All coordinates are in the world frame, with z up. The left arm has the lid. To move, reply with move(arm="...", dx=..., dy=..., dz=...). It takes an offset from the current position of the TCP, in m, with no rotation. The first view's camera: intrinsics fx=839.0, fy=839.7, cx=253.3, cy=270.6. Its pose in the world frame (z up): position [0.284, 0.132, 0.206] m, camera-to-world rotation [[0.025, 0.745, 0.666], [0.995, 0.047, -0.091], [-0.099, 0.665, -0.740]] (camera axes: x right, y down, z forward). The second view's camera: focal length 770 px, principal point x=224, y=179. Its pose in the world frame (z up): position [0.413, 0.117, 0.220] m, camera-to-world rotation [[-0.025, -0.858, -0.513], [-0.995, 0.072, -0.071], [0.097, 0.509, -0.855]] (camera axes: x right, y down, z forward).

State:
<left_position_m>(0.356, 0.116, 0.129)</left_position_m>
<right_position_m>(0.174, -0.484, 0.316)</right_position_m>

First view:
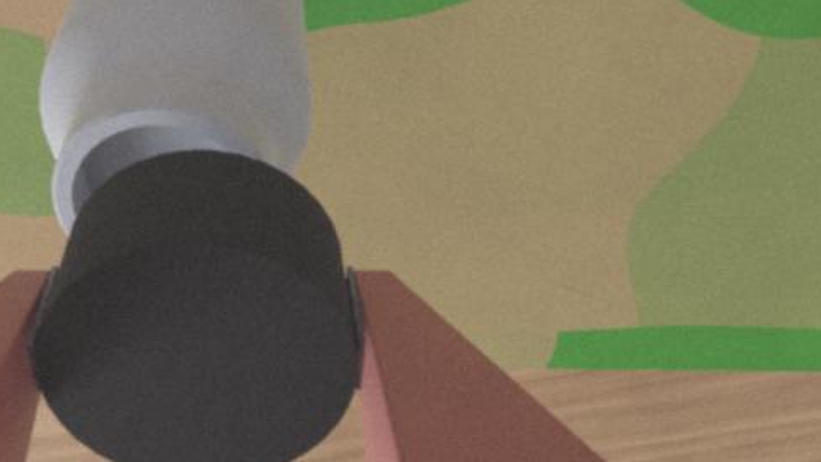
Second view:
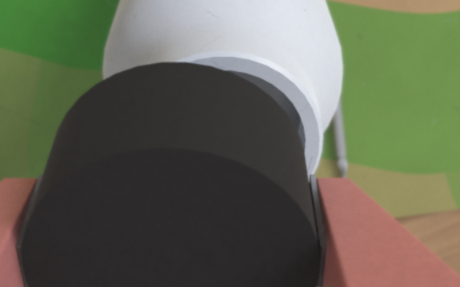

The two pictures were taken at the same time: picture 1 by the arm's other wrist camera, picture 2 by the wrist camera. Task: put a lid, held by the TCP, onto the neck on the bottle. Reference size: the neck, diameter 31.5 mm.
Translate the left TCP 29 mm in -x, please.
move(arm="left", dx=-0.029, dy=0.000, dz=0.000)
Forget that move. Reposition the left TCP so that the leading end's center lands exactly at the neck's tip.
move(arm="left", dx=-0.002, dy=-0.007, dz=-0.011)
